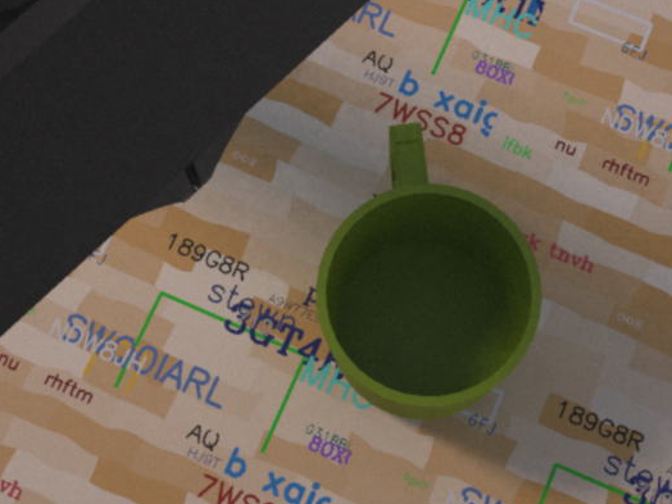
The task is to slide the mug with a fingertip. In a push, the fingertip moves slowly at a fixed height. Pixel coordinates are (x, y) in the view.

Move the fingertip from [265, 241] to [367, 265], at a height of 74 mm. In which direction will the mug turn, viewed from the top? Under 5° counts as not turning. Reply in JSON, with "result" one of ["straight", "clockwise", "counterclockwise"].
{"result": "straight"}
